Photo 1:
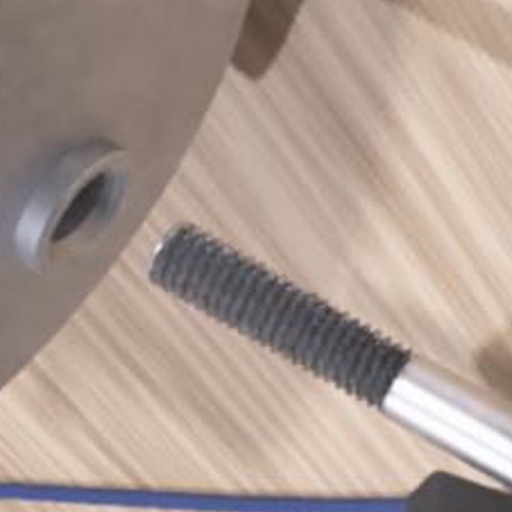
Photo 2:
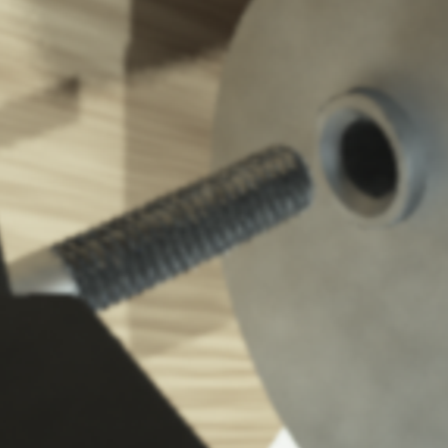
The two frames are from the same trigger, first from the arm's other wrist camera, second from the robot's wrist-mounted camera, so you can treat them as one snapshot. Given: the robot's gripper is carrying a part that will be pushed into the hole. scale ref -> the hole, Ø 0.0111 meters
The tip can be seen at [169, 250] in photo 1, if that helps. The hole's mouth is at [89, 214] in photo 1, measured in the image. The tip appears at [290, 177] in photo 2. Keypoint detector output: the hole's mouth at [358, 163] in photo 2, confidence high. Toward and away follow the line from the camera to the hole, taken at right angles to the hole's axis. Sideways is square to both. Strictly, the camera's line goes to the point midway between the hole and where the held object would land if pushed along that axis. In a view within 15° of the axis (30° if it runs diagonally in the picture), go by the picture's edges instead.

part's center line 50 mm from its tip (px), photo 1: [499, 440]
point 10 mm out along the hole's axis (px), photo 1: [157, 256]
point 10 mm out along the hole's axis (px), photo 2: [303, 185]
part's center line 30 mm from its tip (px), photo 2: [94, 270]
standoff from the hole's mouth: 10.3 mm
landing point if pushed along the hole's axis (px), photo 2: [347, 155]
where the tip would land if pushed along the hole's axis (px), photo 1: [100, 207]

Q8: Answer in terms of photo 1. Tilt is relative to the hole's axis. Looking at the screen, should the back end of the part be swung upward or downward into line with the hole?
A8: downward

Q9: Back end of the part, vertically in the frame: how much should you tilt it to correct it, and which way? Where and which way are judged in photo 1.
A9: 2°, down

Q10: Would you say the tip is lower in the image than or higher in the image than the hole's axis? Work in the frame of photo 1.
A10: higher

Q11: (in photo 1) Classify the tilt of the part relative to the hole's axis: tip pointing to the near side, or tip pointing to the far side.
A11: far side

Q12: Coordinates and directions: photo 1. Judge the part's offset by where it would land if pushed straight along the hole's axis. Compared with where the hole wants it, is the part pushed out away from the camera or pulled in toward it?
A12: Pushed out

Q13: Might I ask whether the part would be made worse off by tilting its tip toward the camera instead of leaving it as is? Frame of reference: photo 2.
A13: Yes

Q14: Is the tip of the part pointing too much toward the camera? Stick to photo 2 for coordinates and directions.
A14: Yes
